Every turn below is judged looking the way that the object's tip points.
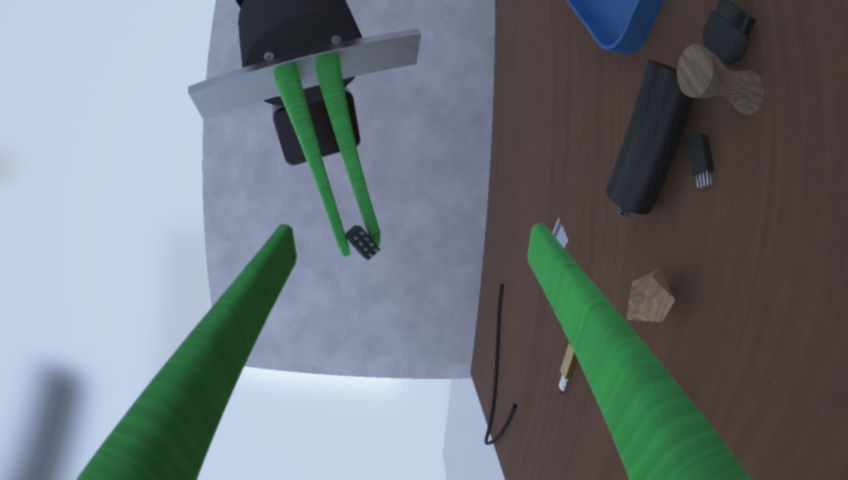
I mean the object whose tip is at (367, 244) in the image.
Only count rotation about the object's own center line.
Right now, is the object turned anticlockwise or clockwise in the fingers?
clockwise
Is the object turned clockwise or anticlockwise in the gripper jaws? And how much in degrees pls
24 degrees clockwise
